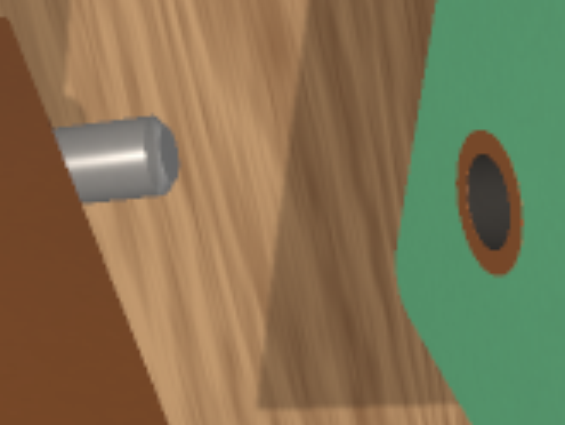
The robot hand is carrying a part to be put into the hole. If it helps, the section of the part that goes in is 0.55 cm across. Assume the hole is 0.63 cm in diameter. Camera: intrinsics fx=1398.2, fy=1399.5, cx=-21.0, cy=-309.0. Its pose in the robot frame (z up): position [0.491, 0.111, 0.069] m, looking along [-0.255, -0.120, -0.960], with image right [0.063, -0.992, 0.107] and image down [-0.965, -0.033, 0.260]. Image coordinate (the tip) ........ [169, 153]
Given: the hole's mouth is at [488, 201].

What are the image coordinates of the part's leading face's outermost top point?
[165, 125]

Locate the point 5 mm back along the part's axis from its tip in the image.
[104, 161]

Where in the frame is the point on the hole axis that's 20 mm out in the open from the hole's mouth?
[205, 204]

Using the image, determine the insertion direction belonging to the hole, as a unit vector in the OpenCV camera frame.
[0.99, 0.03, 0.12]

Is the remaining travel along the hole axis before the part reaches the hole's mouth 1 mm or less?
no

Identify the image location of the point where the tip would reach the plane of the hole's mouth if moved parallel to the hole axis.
[448, 151]

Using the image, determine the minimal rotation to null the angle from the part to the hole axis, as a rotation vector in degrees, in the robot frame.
[25, 0, -24]

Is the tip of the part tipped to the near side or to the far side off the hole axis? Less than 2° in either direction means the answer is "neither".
near side

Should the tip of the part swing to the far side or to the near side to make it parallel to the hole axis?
far side

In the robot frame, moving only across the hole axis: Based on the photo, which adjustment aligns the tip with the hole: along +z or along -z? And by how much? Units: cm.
0.6 cm +z

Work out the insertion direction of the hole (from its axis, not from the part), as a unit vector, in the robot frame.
[0.00, -1.00, 0.00]

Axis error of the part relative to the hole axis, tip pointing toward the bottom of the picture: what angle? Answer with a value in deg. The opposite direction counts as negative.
-5

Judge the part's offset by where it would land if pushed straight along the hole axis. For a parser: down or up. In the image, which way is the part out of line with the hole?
up

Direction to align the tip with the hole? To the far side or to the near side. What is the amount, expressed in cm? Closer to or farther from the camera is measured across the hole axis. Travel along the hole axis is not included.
0.5 cm to the near side
